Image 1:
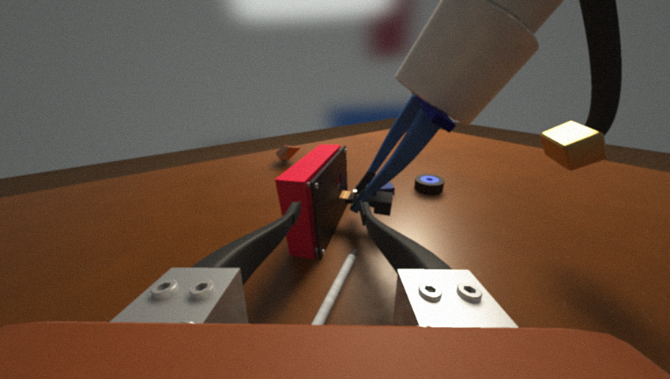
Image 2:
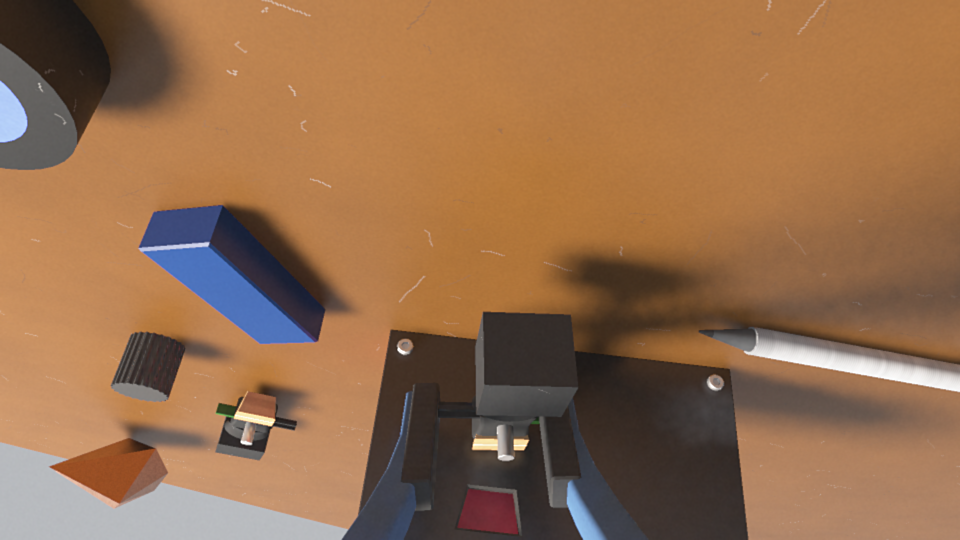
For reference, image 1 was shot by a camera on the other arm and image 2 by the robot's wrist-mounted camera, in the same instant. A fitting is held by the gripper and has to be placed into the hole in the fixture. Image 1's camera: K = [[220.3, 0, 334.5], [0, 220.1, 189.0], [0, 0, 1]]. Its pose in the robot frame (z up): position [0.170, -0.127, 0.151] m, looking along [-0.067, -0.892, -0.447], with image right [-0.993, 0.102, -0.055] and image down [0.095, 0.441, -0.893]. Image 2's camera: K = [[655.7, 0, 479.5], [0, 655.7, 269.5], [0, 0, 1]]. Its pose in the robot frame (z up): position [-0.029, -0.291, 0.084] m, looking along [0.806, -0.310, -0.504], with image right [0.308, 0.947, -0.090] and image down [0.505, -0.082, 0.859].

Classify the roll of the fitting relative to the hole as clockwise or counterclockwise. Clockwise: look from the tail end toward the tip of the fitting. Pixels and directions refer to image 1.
Counterclockwise
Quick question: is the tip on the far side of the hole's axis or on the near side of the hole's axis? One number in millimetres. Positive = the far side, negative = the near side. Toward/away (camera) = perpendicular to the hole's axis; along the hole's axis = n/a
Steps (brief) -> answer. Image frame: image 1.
Tip at (341, 197), hole at (339, 180)
Gap along the axis ≈ 1.0 mm
Pushed straight in, it lands at (340, 197)
Its miss has a component of 2.1 px to the far side
Scale that way ≈ 0.23 px/mm
Offset = 2.1 / 0.23 = 9.1 mm
Final answer: 9.1
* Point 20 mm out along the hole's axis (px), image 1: (357, 182)
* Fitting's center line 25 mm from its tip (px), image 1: (362, 200)
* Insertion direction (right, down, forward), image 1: [-0.96, -0.08, 0.28]
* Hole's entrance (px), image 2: (490, 509)
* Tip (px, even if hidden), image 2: (497, 435)
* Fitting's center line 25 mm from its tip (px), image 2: (509, 403)
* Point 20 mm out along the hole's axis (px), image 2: (497, 494)
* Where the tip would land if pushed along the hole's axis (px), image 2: (497, 436)
